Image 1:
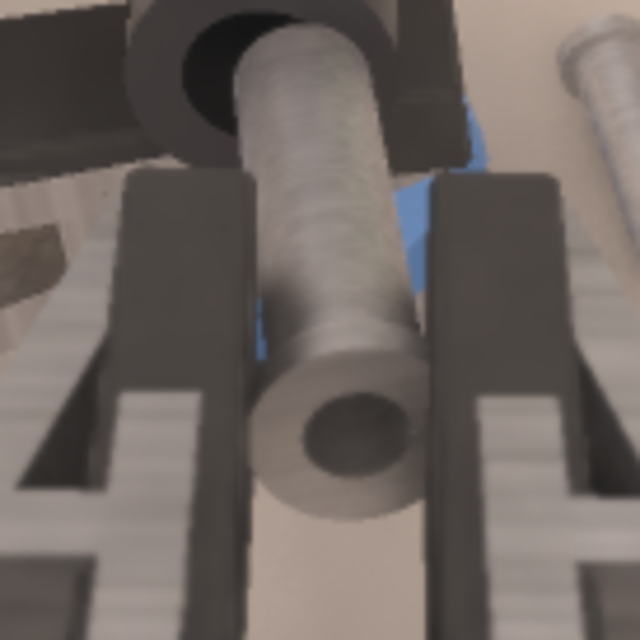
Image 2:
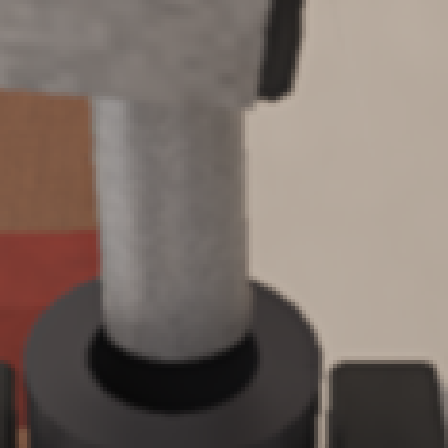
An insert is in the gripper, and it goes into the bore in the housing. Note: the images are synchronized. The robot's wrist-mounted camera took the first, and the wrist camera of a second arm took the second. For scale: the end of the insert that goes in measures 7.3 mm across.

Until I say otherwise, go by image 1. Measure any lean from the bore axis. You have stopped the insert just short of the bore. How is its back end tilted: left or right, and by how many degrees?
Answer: Right, 6°
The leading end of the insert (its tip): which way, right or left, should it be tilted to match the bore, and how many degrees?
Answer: Right, 6°
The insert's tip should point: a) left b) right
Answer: b
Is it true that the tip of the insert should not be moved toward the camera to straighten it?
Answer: No
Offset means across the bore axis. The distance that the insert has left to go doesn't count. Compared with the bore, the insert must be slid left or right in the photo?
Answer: Left
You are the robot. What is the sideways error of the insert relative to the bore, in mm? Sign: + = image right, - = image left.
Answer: +2.2 mm
